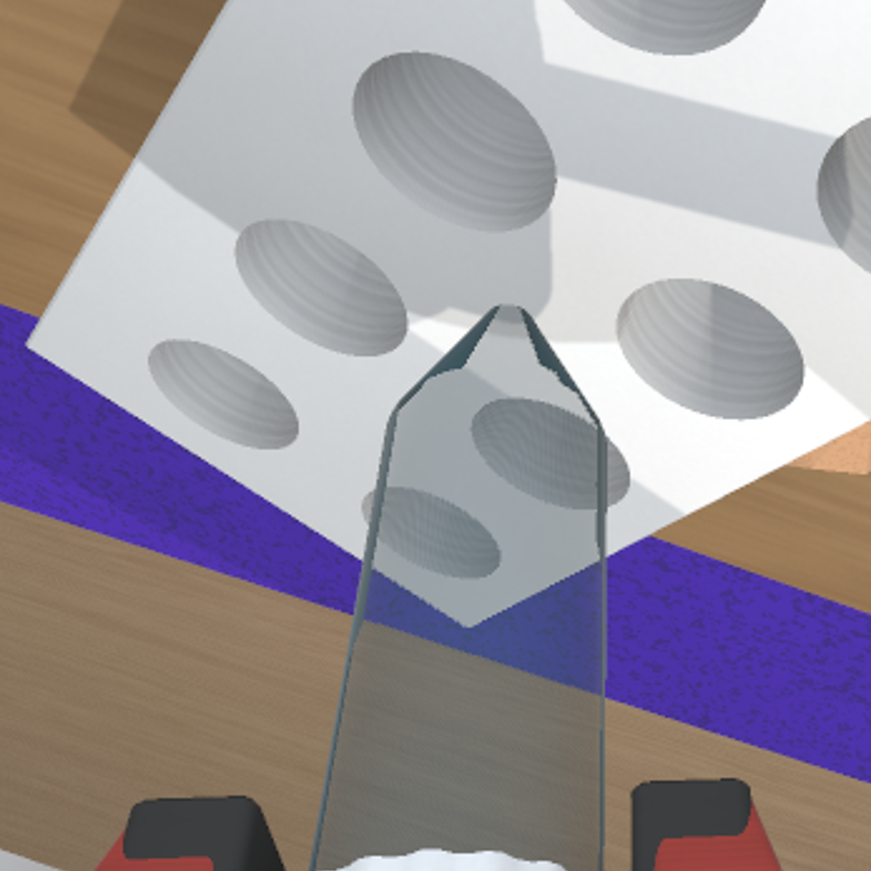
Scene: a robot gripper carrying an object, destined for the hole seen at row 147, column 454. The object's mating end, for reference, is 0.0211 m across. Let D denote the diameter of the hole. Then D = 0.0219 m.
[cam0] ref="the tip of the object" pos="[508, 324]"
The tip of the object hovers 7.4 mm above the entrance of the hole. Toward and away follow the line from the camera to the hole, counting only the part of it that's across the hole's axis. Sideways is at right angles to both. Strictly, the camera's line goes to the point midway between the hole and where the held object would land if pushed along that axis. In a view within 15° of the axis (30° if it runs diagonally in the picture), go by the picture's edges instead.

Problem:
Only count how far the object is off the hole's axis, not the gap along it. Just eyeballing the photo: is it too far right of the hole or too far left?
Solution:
It's too far right.

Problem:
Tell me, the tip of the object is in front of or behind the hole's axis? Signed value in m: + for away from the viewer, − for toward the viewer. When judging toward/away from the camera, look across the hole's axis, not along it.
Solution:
0.0106

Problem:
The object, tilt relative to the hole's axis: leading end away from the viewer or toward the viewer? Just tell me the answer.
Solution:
away

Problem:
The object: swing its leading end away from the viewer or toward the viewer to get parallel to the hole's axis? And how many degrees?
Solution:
17° toward

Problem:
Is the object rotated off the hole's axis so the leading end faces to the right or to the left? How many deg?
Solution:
14° left

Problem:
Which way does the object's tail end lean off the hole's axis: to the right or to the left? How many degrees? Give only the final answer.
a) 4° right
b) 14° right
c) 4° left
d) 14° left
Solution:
b
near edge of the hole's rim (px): [491, 78]
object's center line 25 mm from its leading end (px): [493, 493]
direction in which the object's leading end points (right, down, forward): [-0.08, -0.72, 0.69]
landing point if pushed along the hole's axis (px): [535, 277]
